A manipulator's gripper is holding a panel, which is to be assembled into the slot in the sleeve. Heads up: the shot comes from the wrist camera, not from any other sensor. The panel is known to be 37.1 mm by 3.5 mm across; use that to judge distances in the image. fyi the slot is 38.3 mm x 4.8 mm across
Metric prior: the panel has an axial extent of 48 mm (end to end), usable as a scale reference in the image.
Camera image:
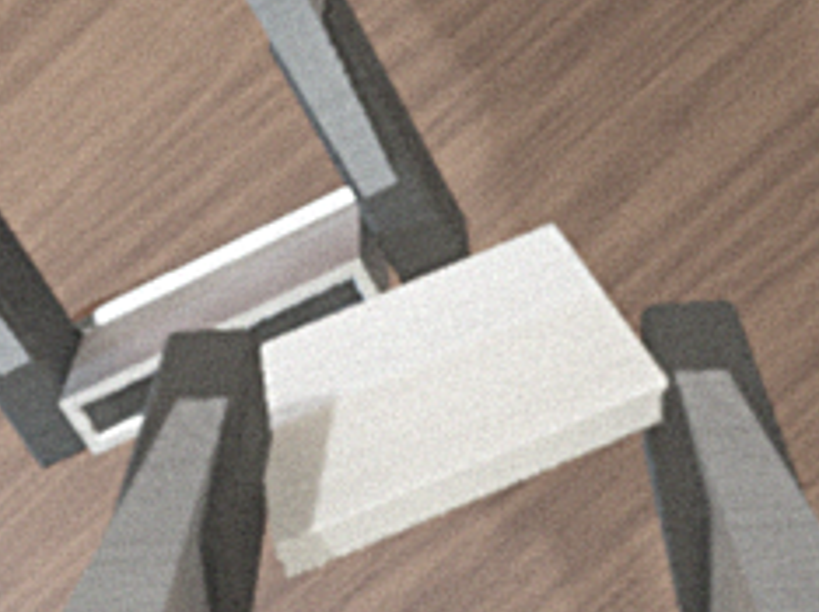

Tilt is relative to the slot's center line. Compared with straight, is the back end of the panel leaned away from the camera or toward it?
Toward the camera
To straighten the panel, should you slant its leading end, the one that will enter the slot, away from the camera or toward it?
toward
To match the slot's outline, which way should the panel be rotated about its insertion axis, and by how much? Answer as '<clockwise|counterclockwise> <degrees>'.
counterclockwise 6
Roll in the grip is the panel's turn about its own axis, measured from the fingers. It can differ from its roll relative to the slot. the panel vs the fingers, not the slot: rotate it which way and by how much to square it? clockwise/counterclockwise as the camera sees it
clockwise, 18°
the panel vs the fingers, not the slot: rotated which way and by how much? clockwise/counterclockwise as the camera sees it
counterclockwise, 18°
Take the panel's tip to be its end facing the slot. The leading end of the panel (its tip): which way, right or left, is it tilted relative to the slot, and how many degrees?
Left, 6°
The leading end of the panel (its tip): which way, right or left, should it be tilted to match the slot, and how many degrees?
Right, 6°
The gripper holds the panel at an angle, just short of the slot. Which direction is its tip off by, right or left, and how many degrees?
Left, 6 degrees
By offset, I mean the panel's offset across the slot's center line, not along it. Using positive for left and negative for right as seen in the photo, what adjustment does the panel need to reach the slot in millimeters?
+21 mm
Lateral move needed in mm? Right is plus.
-21 mm
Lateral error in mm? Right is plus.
21 mm
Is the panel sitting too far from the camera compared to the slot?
No
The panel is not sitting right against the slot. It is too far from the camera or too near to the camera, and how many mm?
Too near to the camera, by 16 mm.
